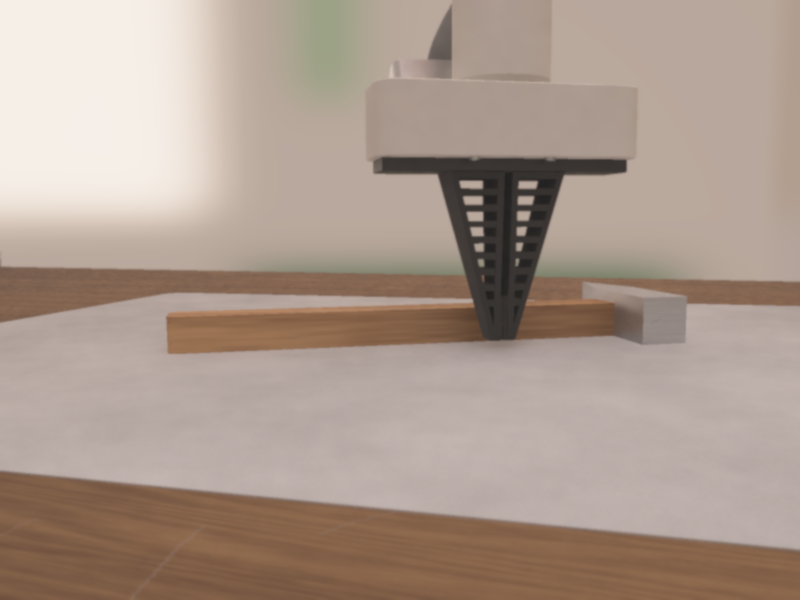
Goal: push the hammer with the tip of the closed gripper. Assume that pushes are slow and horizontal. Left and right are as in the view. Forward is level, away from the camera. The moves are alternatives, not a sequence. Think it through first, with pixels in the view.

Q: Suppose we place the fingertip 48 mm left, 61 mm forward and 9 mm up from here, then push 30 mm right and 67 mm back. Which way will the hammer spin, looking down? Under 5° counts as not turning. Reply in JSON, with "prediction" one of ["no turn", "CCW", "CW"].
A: Center of mass: (596, 313)
Path: (395, 305) to (460, 322)
Looking along the push, its line passes 85 mm right of the center of mass.
Pushing on the right turns it counterclockwise.
Answer: {"prediction": "CCW"}

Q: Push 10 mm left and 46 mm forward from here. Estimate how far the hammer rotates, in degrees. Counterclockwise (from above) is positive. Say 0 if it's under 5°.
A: Center of mass: (596, 313)
Path: (498, 338) to (468, 324)
Looking along the push, its line passes 62 mm left of the center of mass.
Pushing on the left turns it clockwise.
Answer: -26

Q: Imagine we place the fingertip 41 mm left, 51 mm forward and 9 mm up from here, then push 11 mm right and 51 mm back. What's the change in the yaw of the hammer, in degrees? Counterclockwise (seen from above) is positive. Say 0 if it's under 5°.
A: Center of mass: (596, 313)
Path: (408, 306) to (433, 319)
Looking along the push, its line passes 92 mm right of the center of mass.
Pushing on the right turns it counterclockwise.
Answer: 20
